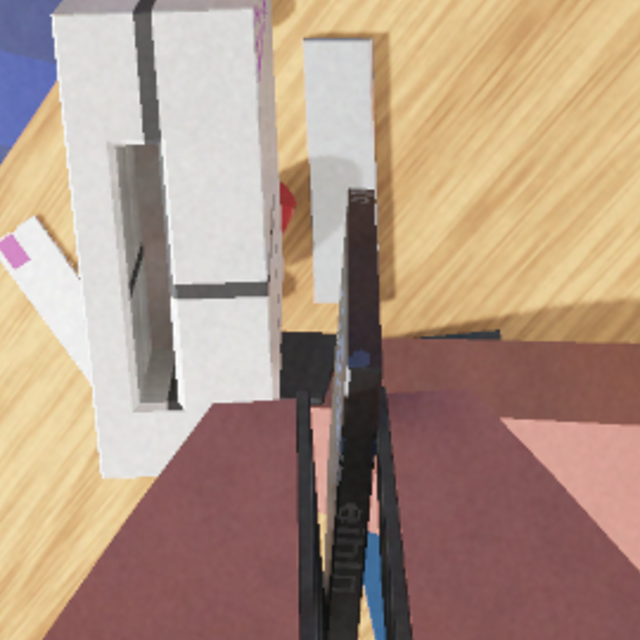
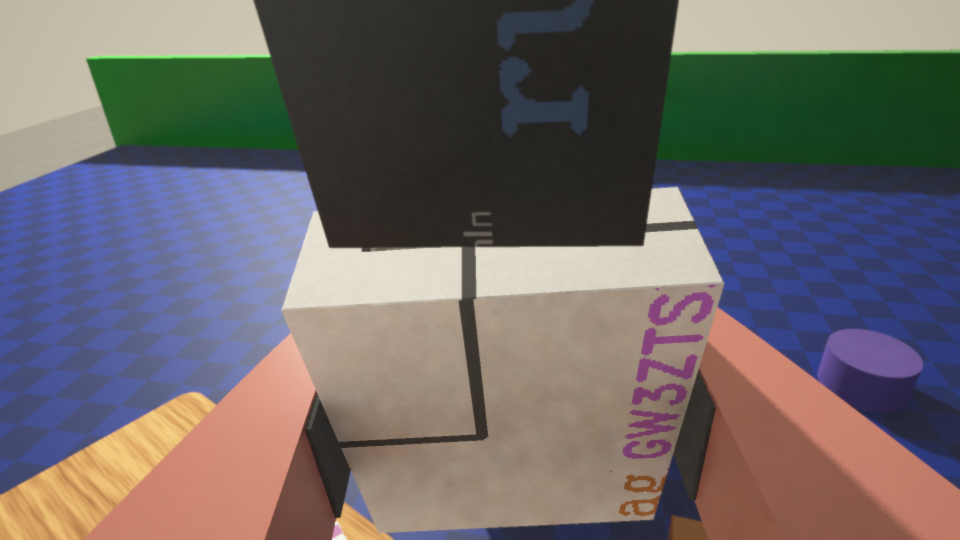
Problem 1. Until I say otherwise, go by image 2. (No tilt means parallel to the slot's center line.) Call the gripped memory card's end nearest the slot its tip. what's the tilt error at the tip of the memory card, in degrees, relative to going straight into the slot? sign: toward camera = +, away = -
+2°
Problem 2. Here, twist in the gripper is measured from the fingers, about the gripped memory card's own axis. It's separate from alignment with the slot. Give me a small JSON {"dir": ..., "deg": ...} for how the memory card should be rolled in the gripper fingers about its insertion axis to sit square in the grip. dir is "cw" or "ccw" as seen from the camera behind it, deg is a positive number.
{"dir": "ccw", "deg": 7}
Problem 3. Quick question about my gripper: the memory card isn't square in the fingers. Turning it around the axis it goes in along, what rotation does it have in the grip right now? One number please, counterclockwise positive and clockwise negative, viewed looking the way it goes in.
-7°
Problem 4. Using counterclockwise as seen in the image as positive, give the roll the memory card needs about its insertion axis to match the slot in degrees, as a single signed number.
5
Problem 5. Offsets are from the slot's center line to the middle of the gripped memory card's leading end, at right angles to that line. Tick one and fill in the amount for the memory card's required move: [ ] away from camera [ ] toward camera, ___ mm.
Away from camera, 18.2 mm
